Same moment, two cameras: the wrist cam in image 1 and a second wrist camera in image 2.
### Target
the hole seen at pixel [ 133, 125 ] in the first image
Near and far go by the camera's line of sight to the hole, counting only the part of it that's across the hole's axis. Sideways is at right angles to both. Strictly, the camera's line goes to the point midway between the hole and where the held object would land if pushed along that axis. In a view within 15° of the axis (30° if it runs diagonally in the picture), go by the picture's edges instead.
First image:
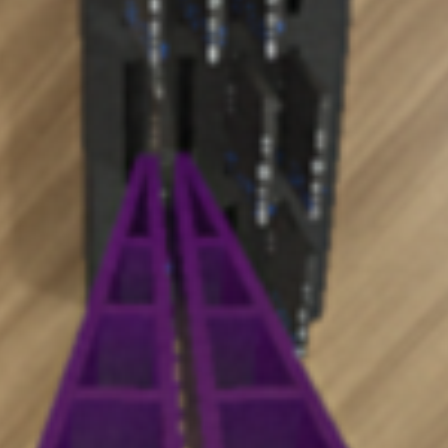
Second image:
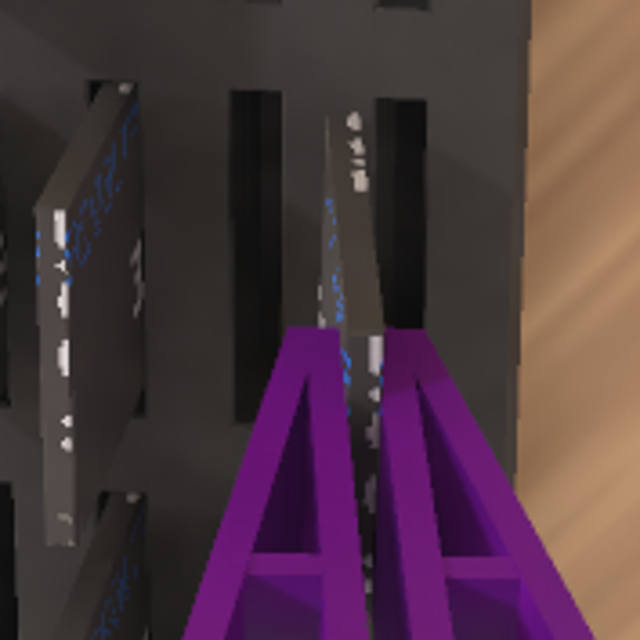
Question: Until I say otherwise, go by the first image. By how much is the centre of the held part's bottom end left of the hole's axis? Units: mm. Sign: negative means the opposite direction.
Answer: -3.5
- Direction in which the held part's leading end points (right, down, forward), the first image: [0.02, -0.36, 0.93]
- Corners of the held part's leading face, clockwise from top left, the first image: (153, 68), (165, 68), (160, 187), (149, 187)
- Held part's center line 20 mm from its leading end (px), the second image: (349, 418)
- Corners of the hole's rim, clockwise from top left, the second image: (375, 98), (426, 101), (419, 438), (371, 434)
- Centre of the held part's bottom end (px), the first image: (157, 129)

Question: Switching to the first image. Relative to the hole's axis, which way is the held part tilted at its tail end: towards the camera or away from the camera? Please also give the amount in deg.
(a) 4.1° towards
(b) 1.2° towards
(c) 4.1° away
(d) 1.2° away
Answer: a
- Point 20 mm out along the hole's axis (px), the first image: (156, 176)
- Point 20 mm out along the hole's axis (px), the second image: (362, 410)
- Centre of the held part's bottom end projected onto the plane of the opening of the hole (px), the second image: (339, 263)
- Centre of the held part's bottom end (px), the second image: (336, 274)
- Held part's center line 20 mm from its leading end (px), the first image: (162, 181)
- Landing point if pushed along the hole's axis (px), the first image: (155, 125)
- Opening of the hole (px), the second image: (398, 272)

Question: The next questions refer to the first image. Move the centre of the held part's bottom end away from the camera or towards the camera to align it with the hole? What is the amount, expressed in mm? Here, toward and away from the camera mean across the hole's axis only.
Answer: 1.9 mm towards

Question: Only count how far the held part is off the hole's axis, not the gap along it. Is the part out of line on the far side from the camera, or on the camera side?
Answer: On the far side from the camera, 1.9 mm.

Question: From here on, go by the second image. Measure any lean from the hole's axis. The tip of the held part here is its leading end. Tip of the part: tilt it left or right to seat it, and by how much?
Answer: Right by 9.6°

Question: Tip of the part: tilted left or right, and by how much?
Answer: Left by 9.6°
